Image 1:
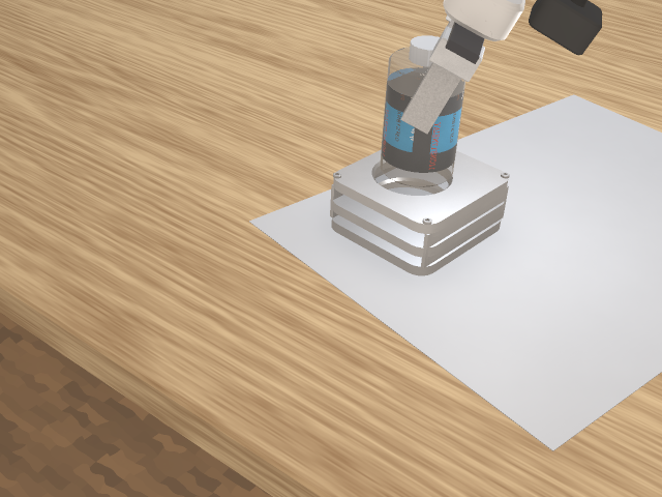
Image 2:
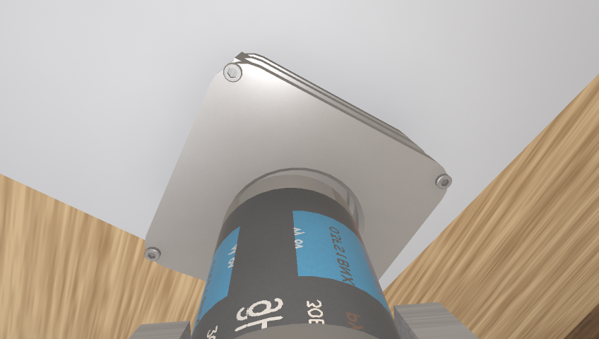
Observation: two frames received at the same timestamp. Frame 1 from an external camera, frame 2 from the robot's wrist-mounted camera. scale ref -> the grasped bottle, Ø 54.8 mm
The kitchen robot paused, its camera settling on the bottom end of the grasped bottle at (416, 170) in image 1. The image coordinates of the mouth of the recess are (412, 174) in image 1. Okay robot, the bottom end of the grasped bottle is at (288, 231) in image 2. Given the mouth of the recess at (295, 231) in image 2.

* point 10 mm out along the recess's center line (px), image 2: (296, 245)
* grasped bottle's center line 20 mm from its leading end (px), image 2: (290, 263)
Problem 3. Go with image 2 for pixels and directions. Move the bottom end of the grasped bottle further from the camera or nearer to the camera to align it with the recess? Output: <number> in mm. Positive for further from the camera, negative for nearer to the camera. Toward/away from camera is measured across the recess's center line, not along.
2.4
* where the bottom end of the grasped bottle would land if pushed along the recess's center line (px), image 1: (415, 173)
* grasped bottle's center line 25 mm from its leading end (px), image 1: (419, 140)
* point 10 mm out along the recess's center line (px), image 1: (413, 163)
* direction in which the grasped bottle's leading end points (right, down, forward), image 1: [-0.04, 0.83, 0.56]
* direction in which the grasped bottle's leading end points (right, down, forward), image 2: [-0.06, -0.41, 0.91]
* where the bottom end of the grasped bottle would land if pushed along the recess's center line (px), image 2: (288, 227)
